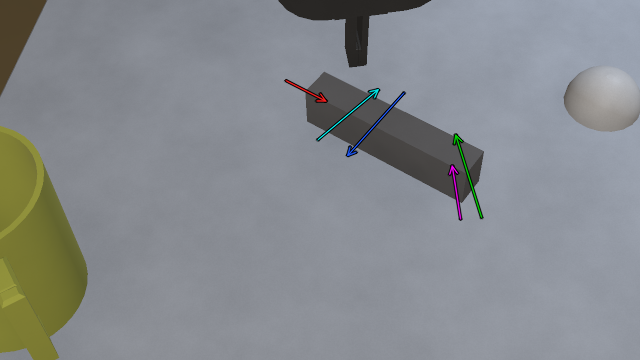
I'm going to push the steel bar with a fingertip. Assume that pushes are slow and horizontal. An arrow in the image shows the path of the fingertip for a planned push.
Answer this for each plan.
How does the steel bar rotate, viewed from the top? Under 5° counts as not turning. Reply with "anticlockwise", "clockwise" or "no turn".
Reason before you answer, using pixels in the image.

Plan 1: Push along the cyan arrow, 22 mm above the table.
Center of mass: (391, 135)
Path: (317, 139) to (378, 89)
Looking along the push, its line passes 29 mm left of the center of mass.
Pushing on the left turns it clockwise.
Answer: clockwise
